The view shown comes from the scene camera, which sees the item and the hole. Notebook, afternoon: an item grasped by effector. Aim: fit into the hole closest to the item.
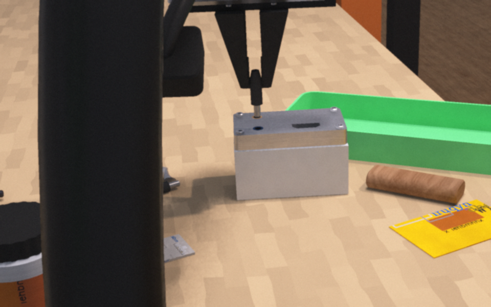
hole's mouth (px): x=258, y=128
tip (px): x=257, y=116
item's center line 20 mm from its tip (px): x=256, y=93
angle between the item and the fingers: 0°
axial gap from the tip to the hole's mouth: 10.4 mm
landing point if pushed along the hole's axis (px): x=258, y=128
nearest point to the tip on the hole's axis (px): x=257, y=116
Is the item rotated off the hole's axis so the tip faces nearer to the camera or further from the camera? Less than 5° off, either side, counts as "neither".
neither
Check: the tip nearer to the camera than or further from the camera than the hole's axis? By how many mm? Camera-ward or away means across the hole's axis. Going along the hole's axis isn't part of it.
Hard to tell from this view: probably between 5.0 mm nearer and 5.0 mm further. I'd look again from closer, or from another side.
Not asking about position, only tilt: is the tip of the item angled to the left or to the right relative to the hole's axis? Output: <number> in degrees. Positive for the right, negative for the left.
0
